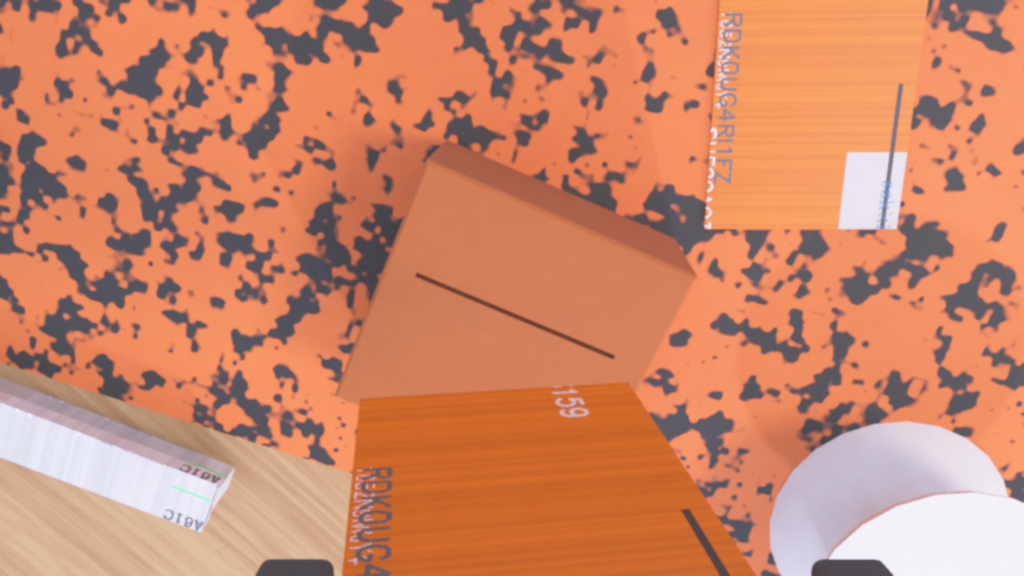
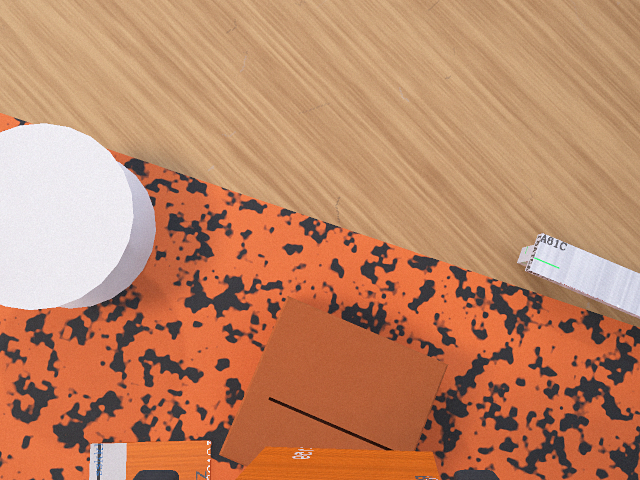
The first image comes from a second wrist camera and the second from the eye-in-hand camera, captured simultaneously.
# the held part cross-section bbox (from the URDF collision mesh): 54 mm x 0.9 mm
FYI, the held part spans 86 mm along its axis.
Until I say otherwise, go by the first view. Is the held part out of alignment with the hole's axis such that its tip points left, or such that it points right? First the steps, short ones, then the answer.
Tip at [496, 391]
50 mm back along its center line: [539, 542]
If it were straight, that would be at [472, 543]
The difference has a component of 65.8 px right
At about 7.11 px/mm, that's 65.8 / 7.11 = 9.3 mm
Its rear end leans asin(9.3 / 50) = 11° that way, so its tip points left
Answer: Left

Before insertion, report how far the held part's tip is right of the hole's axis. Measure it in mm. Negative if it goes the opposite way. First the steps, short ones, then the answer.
Tip at [496, 391], hole at [516, 316]
Gap along the axis ≈ 42.9 mm
Pushed straight in, it lands at [508, 319]
Its miss has a component of 7.1 px left
Scale that way ≈ 3.97 px/mm
Offset = 7.1 / 3.97 = 1.8 mm
Answer: -1.8

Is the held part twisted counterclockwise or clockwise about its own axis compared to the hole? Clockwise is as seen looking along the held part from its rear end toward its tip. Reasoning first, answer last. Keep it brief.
Across its tip, its midline runs from [367, 399] to [621, 384]
Matched to the hole, that would run from [375, 351] to [609, 429]
So it's rolled about 23° counterclockwise
Answer: Counterclockwise

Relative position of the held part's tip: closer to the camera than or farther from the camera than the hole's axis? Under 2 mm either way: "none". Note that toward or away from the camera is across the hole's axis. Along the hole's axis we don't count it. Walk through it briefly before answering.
The first view: tip at [496, 391], hole at [516, 316]
The second view: tip at [347, 450], hole at [331, 425]
Let g be the gap along the axis, d the offset away from the first view's camera, and s the offset to the right in the first view
s ≈ -1.8 mm
In the first view it looks 15.5 mm out along the axis: 0.34 g + 0.94 d + 0.01 s = 15.5
In the second view it looks 9.1 mm out along the axis: 0.21 g - 0.86 d - 0.46 s = 9.1
Solving: g = 43.1 mm, d = 0.9 mm
Answer: none
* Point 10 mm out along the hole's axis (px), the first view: [514, 330]
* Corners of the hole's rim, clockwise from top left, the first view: [420, 273], [611, 354], [609, 358], [418, 278]
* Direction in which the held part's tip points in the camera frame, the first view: [-0.14, -0.30, 0.94]
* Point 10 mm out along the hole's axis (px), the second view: [333, 430]
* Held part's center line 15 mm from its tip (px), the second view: [343, 462]
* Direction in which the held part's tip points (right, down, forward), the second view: [0.14, 0.12, 0.98]
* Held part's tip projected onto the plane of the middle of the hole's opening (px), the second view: [336, 422]

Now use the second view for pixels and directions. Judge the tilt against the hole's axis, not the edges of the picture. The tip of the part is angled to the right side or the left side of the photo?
It is angled to the right side.

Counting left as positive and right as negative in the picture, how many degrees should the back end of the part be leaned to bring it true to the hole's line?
-11°
